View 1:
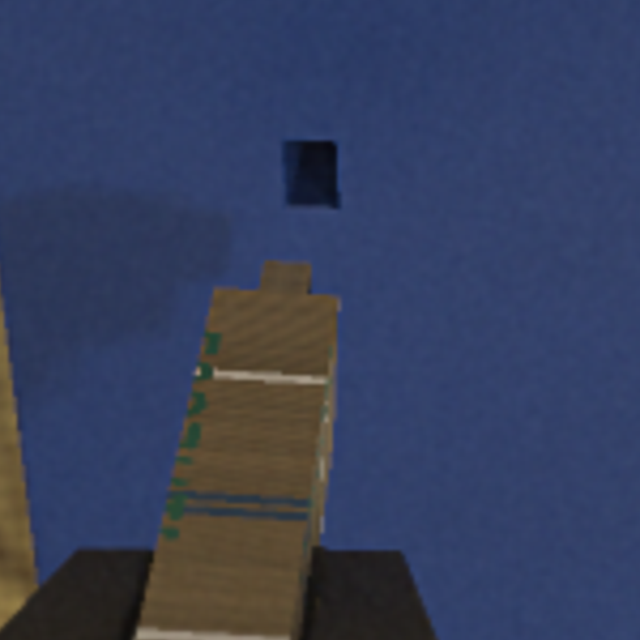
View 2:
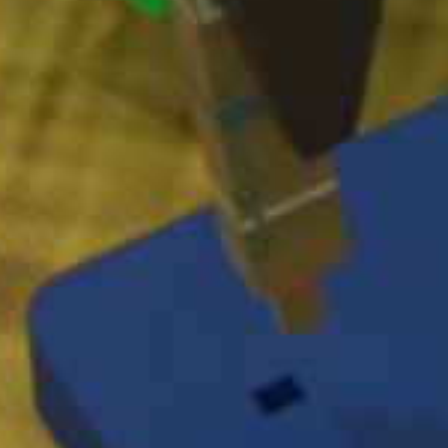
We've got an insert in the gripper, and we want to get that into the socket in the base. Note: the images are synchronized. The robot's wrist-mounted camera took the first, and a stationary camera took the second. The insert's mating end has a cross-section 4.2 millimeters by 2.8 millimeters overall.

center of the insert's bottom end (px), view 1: (287, 293)
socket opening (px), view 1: (310, 175)
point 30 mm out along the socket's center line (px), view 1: (240, 448)
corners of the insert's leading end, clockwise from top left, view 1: (264, 258), (312, 262), (310, 326), (263, 323)
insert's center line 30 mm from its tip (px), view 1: (243, 543)
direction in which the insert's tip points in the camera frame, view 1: [-0.02, -0.52, 0.85]
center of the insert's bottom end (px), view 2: (300, 320)
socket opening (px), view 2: (279, 394)
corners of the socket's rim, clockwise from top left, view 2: (250, 392), (291, 372), (308, 395), (267, 415)
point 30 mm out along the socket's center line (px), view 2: (276, 191)
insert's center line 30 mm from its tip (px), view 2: (256, 109)
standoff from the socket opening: 10 mm
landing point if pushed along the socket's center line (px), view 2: (300, 385)
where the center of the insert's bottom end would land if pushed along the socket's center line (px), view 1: (309, 207)

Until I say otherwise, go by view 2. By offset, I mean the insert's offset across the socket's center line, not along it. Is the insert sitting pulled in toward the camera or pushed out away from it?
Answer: Pushed out away from the camera, 1 mm.

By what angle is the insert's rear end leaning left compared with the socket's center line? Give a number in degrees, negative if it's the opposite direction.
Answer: 7

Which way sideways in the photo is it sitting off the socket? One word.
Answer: right

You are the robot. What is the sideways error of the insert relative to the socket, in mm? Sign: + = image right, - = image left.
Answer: +2 mm
